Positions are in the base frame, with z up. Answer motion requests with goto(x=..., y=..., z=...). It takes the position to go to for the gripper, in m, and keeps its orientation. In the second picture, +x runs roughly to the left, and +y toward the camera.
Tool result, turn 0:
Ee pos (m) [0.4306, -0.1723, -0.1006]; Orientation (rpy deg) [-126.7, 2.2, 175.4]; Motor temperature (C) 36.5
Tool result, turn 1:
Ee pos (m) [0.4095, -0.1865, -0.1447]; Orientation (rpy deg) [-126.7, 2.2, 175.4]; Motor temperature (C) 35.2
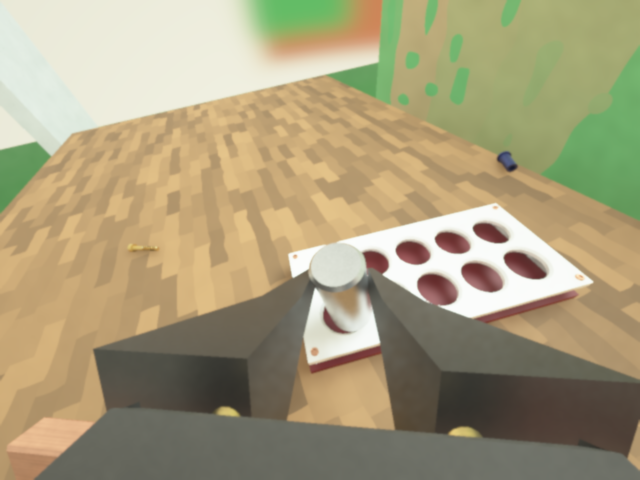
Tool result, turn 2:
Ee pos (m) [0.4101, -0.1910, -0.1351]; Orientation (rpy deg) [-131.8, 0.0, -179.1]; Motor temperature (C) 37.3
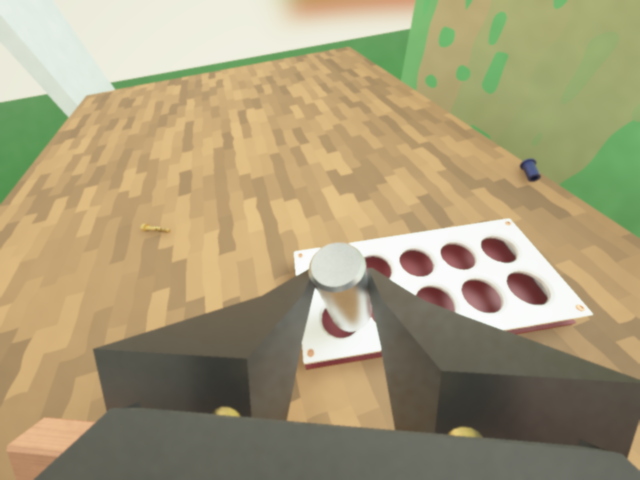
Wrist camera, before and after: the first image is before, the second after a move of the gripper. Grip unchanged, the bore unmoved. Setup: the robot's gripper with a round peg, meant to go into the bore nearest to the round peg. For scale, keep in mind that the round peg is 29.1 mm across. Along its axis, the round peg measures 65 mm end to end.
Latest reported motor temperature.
37.3 C
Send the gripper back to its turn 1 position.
goto(x=0.4095, y=-0.1865, z=-0.1447)
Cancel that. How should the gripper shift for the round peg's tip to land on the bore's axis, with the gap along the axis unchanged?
goto(x=0.4176, y=-0.1916, z=-0.1351)
